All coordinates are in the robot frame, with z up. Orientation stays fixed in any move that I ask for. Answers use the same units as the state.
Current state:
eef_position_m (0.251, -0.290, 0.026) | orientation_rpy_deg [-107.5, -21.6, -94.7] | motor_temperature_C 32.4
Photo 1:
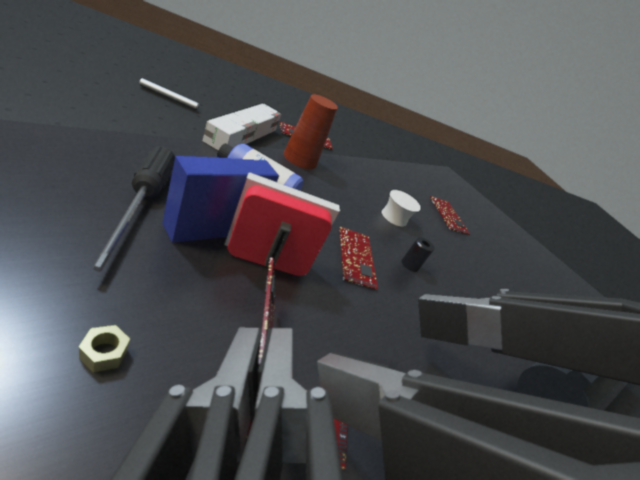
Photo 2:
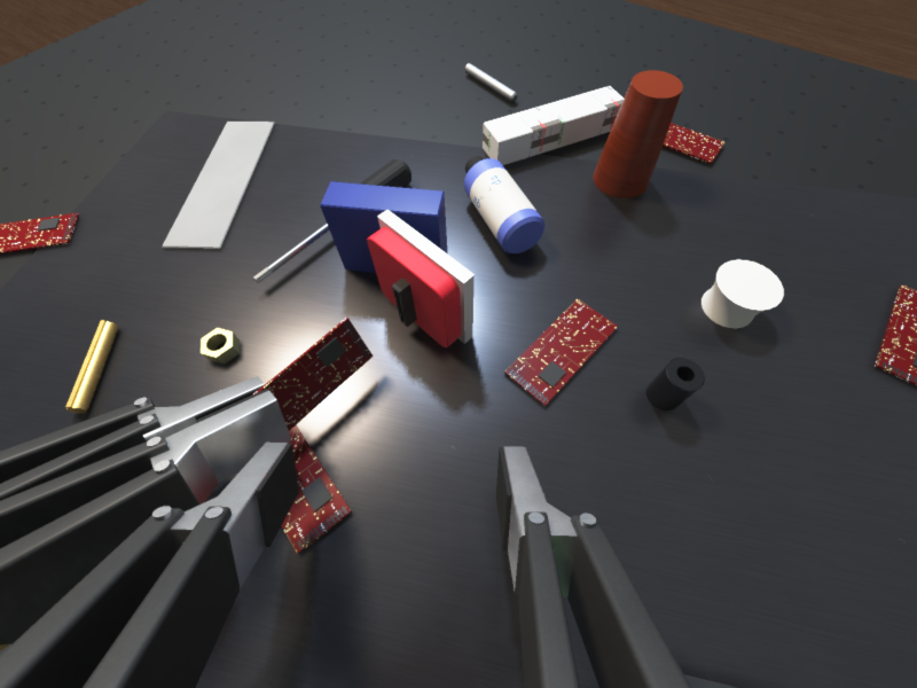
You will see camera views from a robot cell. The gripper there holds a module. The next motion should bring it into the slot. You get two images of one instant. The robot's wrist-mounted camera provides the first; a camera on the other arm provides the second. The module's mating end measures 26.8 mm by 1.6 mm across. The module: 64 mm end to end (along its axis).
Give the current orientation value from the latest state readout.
[-107.5, -21.6, -94.7]
